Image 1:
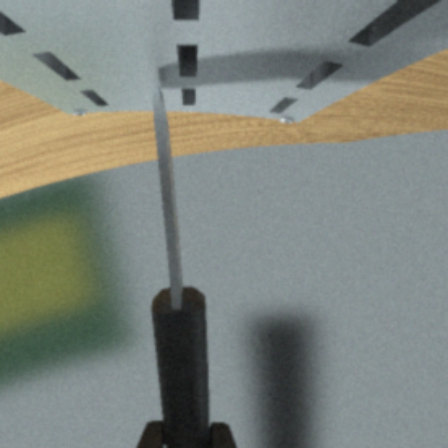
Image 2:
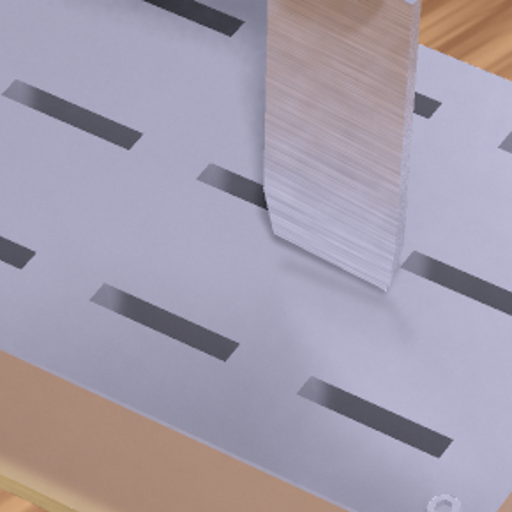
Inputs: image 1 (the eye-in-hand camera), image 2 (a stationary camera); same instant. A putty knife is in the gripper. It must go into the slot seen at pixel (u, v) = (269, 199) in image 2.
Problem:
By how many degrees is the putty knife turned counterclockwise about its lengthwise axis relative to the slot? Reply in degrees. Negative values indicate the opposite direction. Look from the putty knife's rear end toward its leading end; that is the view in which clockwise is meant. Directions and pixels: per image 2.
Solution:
-0.2
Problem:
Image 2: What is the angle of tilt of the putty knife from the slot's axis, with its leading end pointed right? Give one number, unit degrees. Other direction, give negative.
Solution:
-8.2
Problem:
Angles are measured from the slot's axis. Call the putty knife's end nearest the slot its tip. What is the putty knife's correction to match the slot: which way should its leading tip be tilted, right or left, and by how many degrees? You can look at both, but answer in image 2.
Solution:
Right, 8.2 degrees
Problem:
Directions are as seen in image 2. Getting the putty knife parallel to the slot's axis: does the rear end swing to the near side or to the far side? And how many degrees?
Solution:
near side, 1.5°
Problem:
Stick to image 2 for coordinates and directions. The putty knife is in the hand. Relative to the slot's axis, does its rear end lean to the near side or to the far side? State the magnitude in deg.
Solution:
far side, 1.5°
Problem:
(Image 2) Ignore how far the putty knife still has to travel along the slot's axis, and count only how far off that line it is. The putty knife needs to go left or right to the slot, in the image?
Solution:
Left
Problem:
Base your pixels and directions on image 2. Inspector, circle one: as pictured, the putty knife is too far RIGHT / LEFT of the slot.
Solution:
Right
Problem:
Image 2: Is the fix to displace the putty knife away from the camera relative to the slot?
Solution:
Yes
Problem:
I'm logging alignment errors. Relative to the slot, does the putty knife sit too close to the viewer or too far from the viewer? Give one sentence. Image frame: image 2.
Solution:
It sits too close to the viewer.
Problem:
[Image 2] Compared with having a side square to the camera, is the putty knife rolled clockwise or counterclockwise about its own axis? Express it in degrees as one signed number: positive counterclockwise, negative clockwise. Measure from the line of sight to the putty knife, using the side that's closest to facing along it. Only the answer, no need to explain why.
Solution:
-31.7
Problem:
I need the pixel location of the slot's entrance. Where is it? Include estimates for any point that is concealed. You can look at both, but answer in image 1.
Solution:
[187, 62]
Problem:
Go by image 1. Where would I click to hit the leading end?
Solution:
[158, 90]
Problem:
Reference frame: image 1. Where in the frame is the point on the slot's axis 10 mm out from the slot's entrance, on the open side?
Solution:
[186, 109]
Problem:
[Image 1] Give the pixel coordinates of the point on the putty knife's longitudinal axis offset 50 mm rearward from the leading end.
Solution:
[177, 289]
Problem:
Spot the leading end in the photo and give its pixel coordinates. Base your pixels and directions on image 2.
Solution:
[331, 259]
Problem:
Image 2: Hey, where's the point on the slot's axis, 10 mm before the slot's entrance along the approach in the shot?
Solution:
[260, 148]
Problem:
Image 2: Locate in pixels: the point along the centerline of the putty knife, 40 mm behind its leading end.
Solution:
[341, 34]
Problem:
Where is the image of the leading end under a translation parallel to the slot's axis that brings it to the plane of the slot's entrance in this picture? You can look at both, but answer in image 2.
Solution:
[333, 271]
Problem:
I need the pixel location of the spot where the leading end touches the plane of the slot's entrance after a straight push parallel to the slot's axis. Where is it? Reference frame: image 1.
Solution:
[158, 80]
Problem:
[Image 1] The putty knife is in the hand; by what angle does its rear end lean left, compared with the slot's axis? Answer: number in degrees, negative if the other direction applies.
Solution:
-6.8
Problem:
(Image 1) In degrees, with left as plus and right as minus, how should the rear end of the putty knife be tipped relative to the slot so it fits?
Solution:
+6.8°
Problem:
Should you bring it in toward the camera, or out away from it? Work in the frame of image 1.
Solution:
In toward the camera
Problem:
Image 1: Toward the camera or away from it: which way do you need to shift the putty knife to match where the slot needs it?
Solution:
Toward
